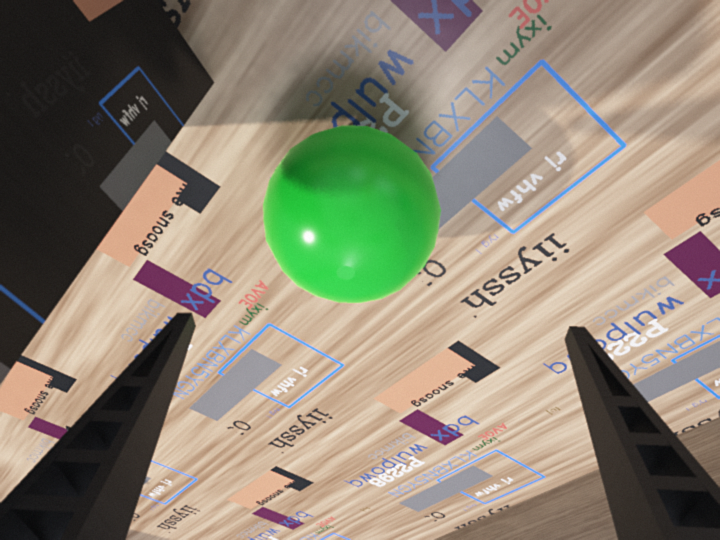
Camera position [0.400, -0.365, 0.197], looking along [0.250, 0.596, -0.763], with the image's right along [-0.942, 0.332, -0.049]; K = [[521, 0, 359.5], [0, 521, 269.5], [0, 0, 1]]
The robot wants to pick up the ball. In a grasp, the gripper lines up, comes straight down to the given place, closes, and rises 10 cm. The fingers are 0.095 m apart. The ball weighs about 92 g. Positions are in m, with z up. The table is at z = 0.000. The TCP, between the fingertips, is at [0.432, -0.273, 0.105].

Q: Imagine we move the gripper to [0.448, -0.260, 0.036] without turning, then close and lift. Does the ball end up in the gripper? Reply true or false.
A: true

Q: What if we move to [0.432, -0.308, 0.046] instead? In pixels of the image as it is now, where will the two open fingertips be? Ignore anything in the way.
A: [190, 103] and [505, 109]

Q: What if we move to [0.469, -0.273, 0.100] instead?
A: [89, 331] and [425, 343]

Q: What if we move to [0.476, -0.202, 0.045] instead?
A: [232, 351] and [445, 359]
